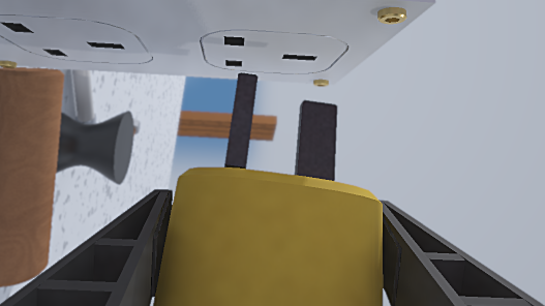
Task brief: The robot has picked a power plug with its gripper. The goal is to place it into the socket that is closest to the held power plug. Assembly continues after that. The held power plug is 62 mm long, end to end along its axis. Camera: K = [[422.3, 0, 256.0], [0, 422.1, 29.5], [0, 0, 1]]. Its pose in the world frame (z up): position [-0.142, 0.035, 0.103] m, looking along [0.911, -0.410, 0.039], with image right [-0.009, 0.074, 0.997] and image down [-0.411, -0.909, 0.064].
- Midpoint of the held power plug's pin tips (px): (286, 99)
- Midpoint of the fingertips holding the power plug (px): (270, 219)
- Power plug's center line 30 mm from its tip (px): (272, 244)
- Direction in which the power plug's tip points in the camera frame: [0.12, -0.89, 0.43]
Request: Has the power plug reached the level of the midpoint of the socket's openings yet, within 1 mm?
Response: No
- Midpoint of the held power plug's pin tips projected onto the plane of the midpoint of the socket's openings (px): (287, 47)
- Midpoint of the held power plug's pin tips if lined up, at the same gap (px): (268, 103)
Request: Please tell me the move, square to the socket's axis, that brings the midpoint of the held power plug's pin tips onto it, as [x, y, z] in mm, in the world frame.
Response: [6.5, -6.0, -3.3]
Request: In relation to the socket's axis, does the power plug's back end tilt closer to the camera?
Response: Yes
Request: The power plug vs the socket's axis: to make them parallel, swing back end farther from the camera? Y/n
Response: Yes
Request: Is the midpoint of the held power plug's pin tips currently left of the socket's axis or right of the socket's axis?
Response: Right
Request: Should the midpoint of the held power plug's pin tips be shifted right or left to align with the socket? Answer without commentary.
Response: Left
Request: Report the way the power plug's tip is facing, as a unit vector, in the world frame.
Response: [0.76, 0.64, 0.08]
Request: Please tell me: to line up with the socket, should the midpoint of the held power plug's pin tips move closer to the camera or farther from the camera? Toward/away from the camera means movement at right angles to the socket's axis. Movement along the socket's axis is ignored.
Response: Farther
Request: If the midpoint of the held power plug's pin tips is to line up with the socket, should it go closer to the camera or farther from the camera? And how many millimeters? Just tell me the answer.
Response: Farther, 8.5 mm
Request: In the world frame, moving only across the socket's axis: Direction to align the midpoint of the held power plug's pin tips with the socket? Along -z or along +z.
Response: -z
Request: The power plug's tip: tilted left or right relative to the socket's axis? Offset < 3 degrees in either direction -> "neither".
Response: Right
